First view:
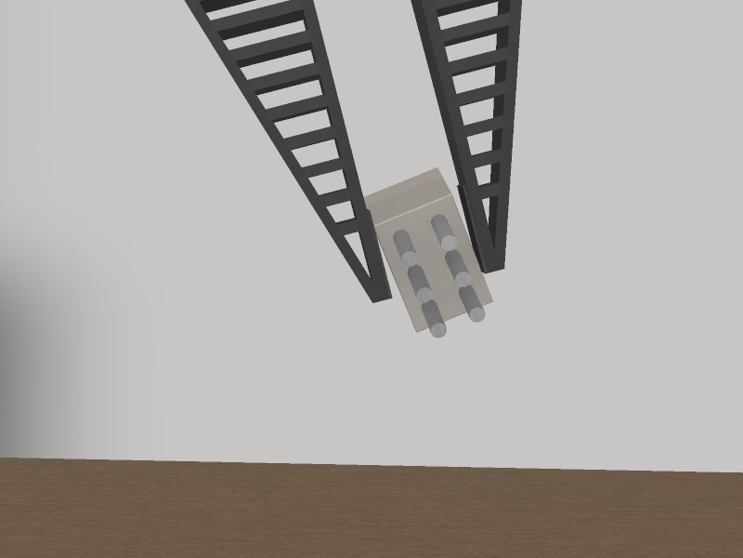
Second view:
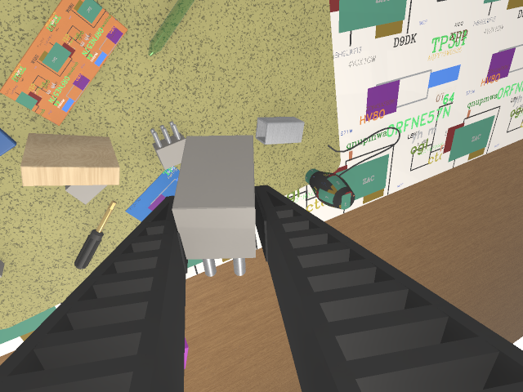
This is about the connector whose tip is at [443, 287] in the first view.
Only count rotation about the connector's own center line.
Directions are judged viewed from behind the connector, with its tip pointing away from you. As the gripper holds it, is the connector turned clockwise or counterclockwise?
Clockwise
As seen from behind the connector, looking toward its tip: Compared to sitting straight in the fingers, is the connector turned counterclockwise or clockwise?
Clockwise
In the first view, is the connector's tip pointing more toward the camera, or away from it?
Toward
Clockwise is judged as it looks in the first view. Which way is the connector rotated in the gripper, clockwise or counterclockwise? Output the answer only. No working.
Counterclockwise
